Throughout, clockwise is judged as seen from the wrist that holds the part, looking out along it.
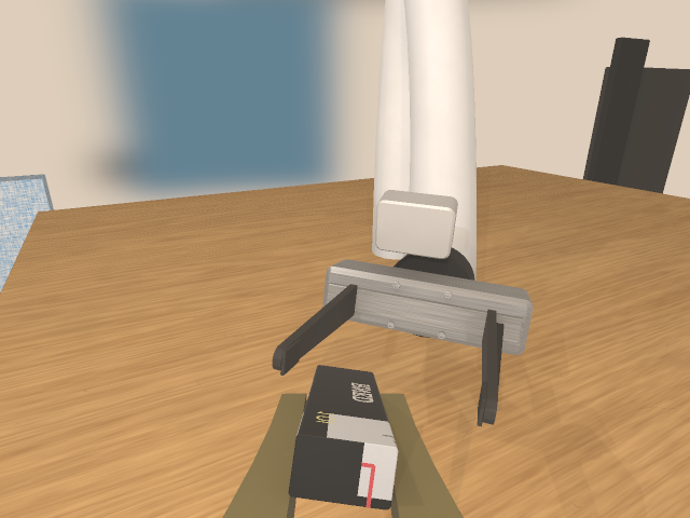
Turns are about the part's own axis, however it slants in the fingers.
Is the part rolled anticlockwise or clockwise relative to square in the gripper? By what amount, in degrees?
clockwise, 7.8 degrees

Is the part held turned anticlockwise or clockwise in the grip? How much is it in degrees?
clockwise, 7.8 degrees
